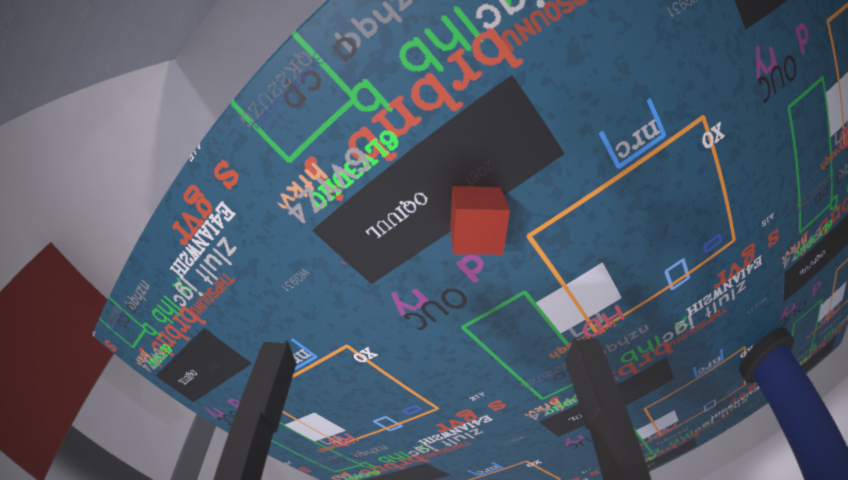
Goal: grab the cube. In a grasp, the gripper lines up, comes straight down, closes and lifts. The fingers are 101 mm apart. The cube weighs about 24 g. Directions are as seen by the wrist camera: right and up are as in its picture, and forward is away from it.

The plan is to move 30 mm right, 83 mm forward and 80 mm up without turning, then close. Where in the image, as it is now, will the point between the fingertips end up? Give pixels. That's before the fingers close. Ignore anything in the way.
[480, 171]

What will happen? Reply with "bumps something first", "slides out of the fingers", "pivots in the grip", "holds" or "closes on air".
closes on air
